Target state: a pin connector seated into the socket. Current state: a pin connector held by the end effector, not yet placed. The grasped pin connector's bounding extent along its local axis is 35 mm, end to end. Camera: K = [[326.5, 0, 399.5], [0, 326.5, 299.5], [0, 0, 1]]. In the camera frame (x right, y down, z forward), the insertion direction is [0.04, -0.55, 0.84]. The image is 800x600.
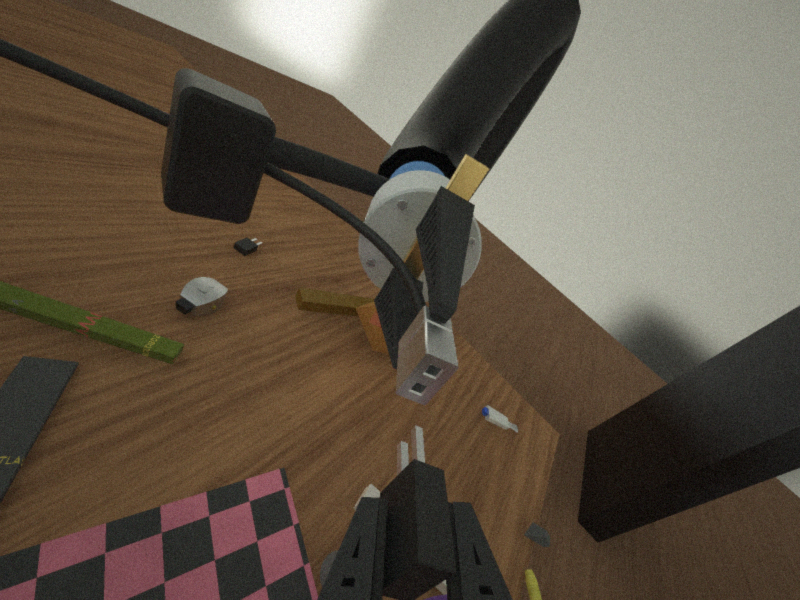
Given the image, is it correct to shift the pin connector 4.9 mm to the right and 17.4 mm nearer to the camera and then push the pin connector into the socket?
Not yet. Swing the pin connector's back end 2 deg to the left and 3 deg further from the camera, pivoting on its tip. Turn it 3 deg anticlockwise, as seen from its back end. Then make that move, and guide it straight in.

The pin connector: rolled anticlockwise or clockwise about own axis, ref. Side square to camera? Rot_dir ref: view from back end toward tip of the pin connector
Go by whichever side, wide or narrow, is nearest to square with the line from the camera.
Clockwise

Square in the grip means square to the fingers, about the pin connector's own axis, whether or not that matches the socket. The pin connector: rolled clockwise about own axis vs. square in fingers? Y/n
Yes
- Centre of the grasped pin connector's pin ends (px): (409,436)
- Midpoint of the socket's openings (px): (425,380)
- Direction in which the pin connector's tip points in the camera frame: [0.00, -0.50, 0.87]
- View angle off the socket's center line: 47 deg
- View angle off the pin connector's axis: 53 deg
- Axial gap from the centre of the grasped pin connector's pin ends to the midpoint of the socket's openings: 5.9 mm
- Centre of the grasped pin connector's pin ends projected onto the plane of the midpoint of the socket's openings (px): (409,420)
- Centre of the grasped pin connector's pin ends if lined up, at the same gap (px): (426,397)
